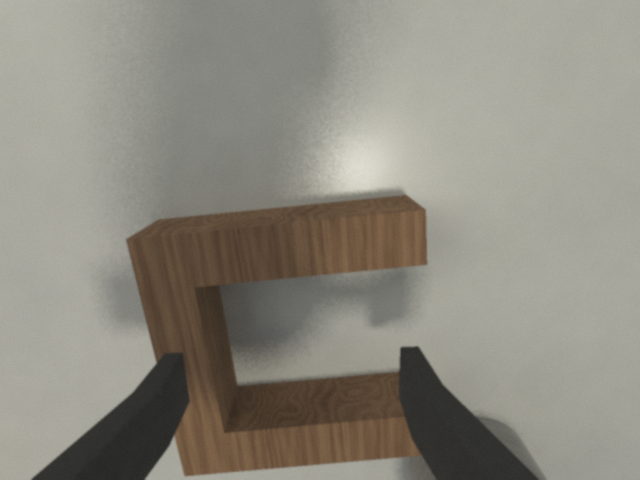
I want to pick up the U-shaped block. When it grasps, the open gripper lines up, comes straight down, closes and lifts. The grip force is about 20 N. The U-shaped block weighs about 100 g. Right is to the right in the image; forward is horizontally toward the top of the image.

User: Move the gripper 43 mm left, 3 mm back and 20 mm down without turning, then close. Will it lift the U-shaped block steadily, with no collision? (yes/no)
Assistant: yes

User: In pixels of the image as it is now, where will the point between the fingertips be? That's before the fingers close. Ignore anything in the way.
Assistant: (188, 351)

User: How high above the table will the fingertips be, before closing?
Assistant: 25 mm

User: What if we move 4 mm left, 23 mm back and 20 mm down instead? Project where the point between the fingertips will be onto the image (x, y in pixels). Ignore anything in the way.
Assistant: (286, 394)

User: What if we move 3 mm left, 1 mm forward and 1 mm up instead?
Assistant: (284, 373)

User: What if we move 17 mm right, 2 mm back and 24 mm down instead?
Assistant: (337, 343)
